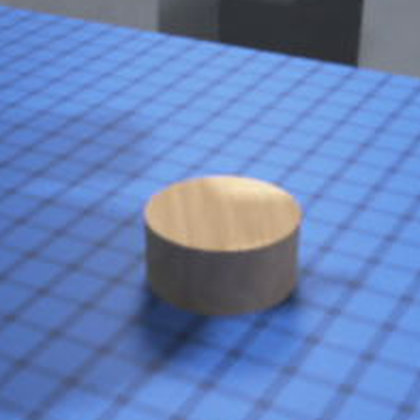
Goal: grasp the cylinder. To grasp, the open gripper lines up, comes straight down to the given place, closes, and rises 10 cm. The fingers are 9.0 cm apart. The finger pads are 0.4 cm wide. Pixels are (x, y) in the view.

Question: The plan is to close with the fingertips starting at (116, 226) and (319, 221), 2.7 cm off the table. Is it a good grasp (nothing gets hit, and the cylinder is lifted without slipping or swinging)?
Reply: Yes
